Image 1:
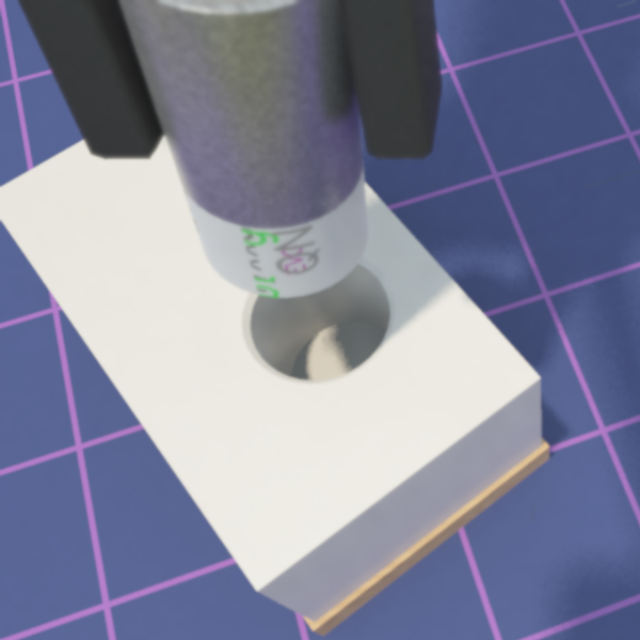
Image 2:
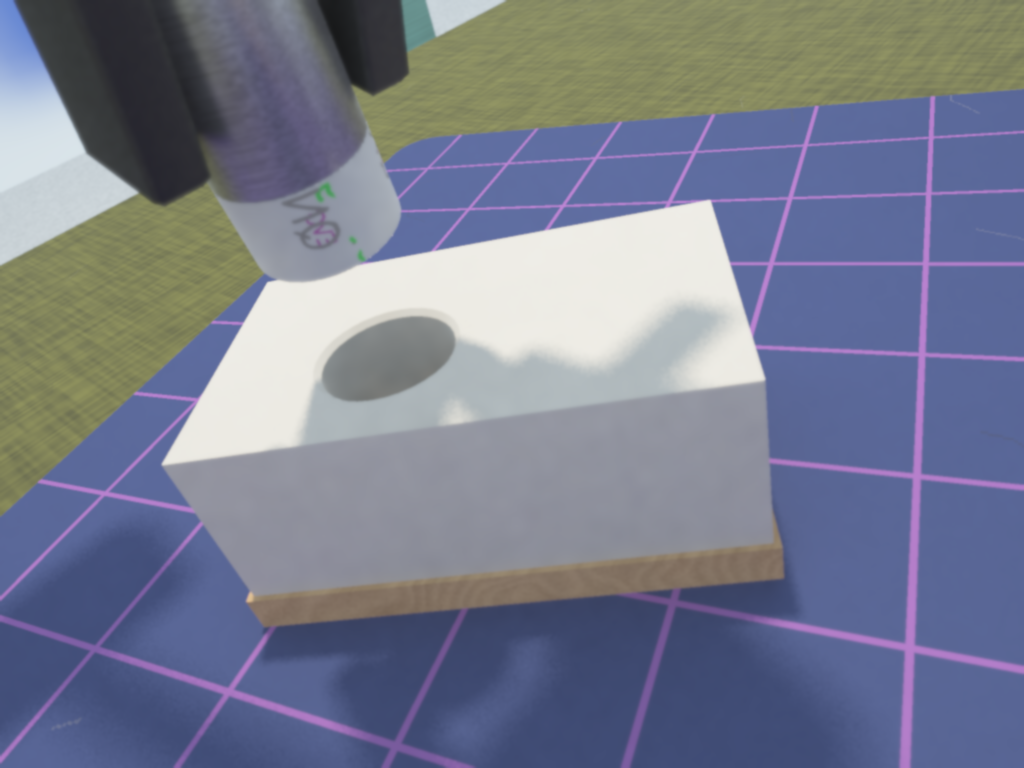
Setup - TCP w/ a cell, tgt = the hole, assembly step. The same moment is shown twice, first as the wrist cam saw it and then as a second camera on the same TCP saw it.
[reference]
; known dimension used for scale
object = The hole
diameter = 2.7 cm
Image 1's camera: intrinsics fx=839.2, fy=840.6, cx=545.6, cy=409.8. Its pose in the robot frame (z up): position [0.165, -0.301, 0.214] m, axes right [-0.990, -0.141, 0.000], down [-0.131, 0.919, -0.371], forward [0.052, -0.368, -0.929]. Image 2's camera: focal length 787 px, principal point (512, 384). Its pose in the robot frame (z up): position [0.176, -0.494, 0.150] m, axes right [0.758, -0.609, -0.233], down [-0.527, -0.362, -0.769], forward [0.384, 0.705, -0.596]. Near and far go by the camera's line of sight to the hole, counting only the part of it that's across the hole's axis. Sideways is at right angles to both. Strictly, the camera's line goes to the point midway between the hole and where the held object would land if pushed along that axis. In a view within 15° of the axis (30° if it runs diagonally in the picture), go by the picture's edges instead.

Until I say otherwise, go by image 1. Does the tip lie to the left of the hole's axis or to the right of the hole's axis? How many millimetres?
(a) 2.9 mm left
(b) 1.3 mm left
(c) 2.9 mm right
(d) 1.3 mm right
d
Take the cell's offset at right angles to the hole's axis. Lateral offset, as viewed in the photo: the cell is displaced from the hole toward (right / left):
Right
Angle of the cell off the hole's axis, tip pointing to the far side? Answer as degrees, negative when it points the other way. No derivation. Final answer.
-2.7
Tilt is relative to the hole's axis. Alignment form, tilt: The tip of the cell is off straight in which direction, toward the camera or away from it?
The tip is off straight by 2.7° toward the camera.
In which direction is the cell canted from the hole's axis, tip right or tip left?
Left
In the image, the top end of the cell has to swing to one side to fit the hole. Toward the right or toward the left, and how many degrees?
Toward the left, 10.4°
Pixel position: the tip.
(286, 234)
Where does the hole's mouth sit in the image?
(318, 313)
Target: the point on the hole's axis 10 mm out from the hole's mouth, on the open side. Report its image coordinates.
(304, 287)
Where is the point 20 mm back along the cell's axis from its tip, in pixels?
(267, 140)
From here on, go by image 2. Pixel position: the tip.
(329, 231)
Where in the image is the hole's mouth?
(386, 351)
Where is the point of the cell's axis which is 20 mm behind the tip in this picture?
(276, 128)
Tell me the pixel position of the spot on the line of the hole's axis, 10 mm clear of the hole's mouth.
(368, 308)
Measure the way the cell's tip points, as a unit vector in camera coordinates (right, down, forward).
[0.23, 0.64, 0.73]
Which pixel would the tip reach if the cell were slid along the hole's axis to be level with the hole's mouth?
(381, 355)
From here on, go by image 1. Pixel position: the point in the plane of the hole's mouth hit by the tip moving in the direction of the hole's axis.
(326, 313)
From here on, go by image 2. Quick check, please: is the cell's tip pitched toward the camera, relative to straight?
No
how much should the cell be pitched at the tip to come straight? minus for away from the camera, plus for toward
+10.1°
